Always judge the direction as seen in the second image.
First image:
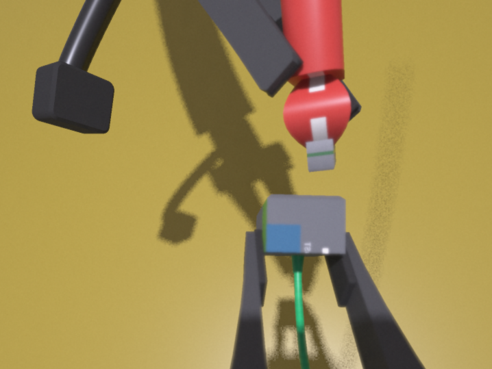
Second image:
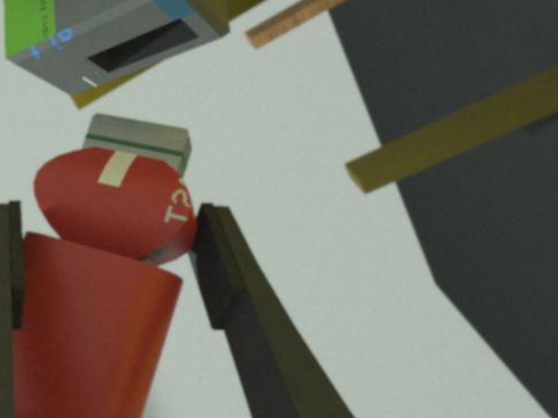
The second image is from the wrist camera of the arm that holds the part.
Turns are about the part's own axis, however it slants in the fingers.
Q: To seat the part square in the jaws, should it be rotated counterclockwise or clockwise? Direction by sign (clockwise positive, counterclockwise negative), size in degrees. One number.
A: 25
